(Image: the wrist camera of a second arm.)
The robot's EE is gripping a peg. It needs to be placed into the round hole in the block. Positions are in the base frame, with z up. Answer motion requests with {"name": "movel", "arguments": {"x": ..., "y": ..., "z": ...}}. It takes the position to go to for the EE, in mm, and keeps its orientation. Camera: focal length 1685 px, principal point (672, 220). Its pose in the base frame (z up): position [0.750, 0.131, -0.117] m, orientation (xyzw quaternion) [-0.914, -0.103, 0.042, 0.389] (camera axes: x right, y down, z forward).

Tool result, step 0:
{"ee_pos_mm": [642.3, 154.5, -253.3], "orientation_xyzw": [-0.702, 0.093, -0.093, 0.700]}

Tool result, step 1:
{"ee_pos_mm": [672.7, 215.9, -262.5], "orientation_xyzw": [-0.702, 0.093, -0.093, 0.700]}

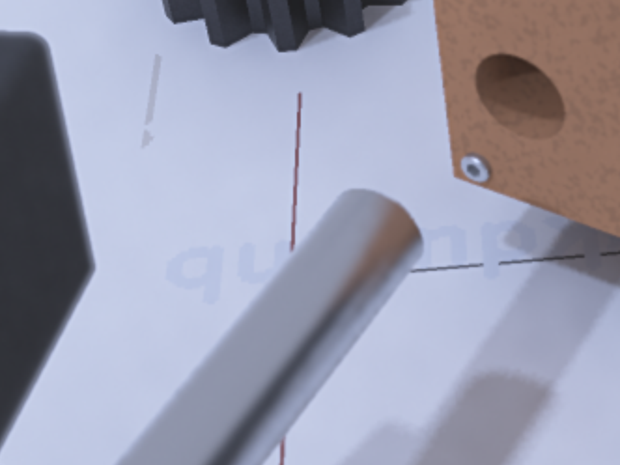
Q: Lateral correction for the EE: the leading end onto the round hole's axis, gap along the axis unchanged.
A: {"name": "movel", "arguments": {"x": 674.7, "y": 215.4, "z": -263.5}}
